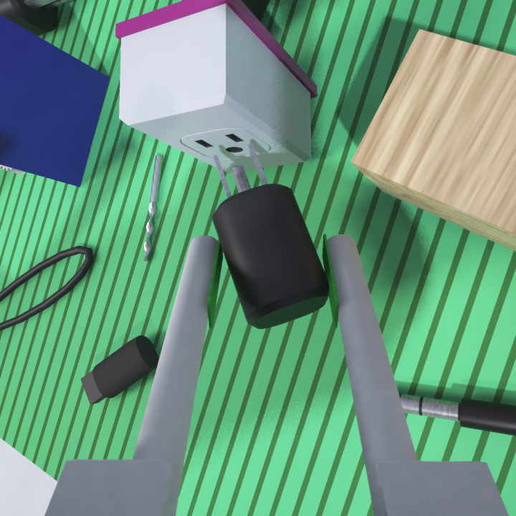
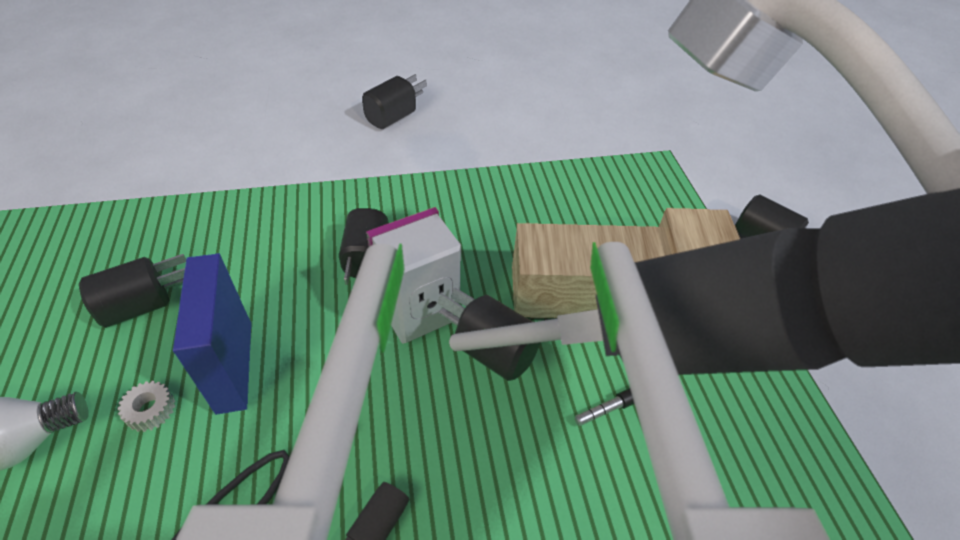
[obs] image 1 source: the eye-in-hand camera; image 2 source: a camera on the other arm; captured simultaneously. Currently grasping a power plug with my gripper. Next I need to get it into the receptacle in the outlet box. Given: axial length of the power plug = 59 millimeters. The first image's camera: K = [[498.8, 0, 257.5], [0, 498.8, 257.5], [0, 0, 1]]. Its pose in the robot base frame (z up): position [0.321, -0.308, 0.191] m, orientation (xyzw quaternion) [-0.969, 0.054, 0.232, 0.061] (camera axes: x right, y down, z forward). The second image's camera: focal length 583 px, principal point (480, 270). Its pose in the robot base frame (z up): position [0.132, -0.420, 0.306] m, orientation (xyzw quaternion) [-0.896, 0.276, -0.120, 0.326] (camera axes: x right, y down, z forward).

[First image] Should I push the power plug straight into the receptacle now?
Not yet. Tilt the power plug's rear end 18° left and 13° away from the camera, pivoting on its tip. Twist it 25° counterclockwise, as seen from its rear end. Move the power plug 3.1 mm left and 3.2 mm away from the camera. Then slide it straight in.

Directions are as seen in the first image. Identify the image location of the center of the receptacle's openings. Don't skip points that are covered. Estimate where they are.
(226, 145)

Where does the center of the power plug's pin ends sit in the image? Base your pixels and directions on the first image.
(235, 160)

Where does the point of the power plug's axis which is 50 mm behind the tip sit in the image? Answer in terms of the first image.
(282, 288)

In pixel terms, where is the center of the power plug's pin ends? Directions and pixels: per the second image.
(443, 302)

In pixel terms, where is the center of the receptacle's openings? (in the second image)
(431, 298)

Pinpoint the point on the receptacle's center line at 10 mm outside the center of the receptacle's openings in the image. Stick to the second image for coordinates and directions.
(439, 310)

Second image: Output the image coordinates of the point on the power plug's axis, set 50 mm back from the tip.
(514, 347)

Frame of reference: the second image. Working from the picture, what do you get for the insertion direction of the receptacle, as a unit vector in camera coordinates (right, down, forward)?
[-0.50, -0.67, 0.55]

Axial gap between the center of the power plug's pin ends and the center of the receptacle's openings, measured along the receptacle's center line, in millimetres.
6.7 mm

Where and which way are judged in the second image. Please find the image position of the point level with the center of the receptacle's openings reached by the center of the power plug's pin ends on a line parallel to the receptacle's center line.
(438, 294)

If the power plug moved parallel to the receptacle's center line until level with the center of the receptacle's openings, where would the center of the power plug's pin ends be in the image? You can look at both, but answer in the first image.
(235, 142)
